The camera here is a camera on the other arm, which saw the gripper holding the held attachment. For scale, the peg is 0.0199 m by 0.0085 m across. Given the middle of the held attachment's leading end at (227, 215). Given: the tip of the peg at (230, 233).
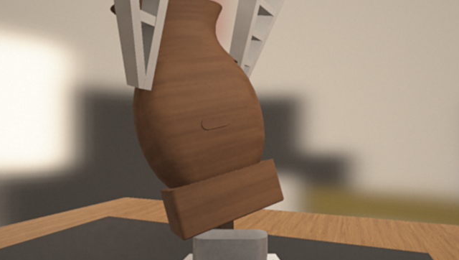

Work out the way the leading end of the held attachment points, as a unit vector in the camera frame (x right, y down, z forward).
[0.27, 0.96, -0.01]
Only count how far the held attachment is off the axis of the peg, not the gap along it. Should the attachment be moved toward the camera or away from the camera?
away from the camera
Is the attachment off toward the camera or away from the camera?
toward the camera
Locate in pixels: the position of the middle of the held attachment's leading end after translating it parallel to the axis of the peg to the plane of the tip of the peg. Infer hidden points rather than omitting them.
(227, 238)
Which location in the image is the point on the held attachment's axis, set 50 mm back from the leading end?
(176, 29)
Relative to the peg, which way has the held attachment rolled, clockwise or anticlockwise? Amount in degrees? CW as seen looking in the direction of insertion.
anticlockwise, 27.1 degrees
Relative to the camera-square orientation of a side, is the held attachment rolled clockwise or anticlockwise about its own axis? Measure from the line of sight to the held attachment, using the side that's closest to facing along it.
anticlockwise
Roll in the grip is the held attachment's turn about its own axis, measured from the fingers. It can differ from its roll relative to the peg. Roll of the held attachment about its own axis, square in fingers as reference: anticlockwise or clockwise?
clockwise
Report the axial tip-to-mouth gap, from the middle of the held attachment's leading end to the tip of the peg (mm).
5.9 mm
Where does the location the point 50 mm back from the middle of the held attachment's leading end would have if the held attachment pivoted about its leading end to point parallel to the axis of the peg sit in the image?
(229, 23)
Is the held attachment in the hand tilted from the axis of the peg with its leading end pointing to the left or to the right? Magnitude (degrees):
right, 15.8 degrees
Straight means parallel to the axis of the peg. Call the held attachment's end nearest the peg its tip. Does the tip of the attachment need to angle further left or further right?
Further left
